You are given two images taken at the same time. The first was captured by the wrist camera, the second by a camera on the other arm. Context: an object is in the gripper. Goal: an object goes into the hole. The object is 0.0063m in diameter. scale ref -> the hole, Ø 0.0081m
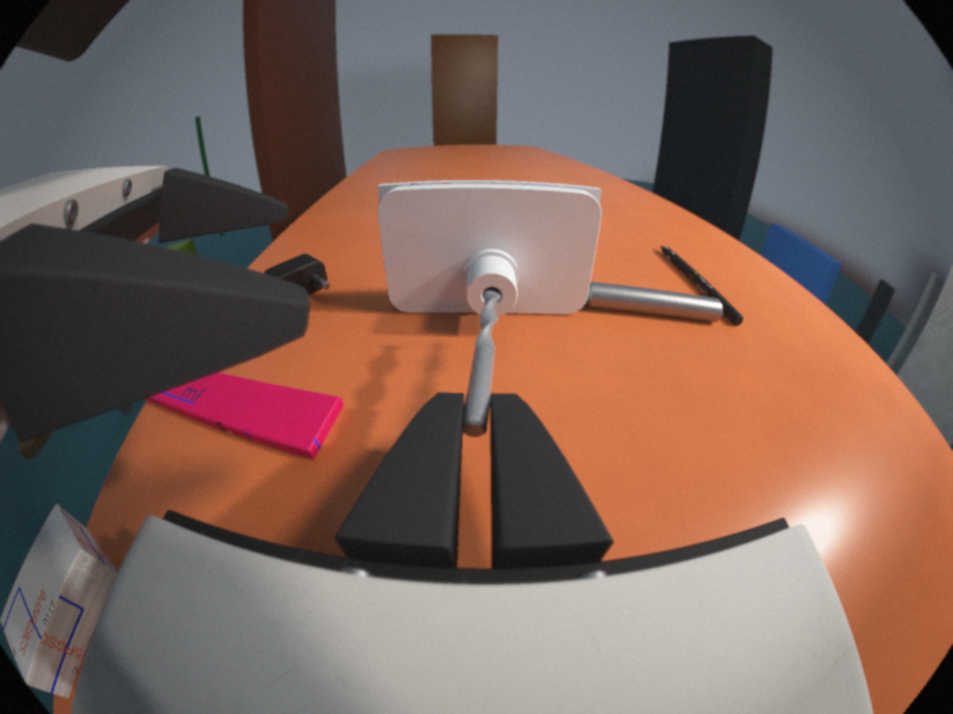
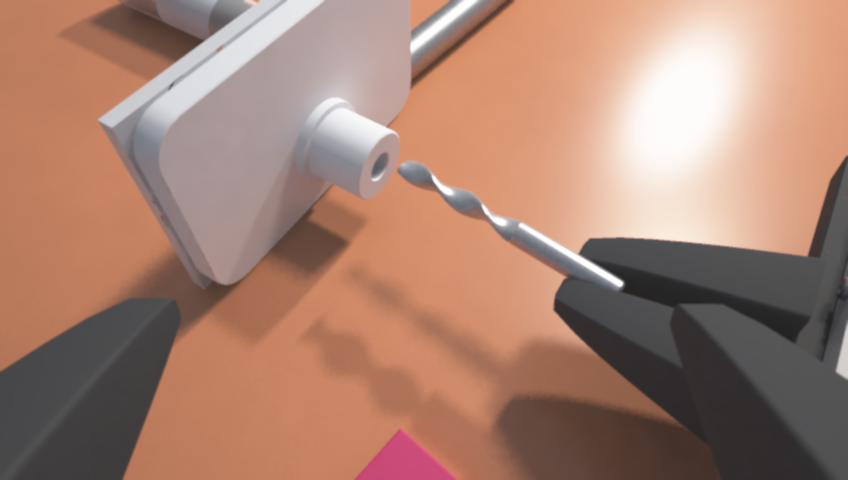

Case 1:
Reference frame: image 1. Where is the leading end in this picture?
(492, 294)
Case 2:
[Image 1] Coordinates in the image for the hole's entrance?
(492, 295)
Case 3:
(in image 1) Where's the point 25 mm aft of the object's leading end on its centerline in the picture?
(487, 332)
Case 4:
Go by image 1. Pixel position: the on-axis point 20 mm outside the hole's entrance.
(493, 323)
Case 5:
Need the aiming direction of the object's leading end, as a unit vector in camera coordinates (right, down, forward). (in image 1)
[0.11, -0.63, 0.77]
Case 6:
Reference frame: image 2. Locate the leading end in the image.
(403, 166)
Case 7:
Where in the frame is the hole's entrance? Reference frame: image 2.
(380, 166)
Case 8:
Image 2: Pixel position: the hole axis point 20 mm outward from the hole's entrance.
(440, 196)
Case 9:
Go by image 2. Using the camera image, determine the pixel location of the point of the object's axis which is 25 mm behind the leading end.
(479, 211)
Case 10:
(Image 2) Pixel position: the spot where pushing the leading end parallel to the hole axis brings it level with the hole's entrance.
(379, 154)
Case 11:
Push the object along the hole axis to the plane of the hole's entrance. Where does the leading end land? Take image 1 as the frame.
(492, 284)
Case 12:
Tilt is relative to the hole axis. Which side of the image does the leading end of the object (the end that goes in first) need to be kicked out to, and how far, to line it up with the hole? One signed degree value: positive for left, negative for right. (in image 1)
5°
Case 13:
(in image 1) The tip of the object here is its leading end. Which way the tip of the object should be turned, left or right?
It should be turned to the left.
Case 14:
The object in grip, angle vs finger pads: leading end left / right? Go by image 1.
right
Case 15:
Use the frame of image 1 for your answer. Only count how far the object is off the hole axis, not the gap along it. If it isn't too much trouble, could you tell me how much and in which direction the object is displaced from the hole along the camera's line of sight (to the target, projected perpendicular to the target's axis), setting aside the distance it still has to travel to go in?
5.1 mm toward the camera
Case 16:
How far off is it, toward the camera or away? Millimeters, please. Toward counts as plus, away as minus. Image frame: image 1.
+5.1 mm
